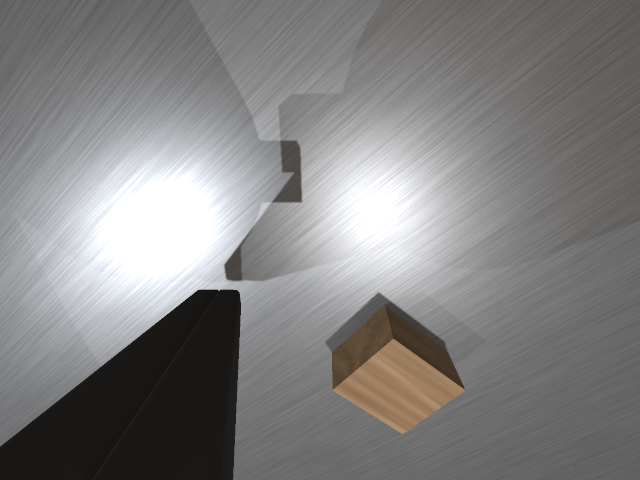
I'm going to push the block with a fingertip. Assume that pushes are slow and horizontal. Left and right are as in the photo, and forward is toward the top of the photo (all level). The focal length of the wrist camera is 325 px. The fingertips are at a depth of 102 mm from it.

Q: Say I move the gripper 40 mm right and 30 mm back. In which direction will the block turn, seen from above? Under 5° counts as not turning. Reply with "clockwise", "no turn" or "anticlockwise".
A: anticlockwise
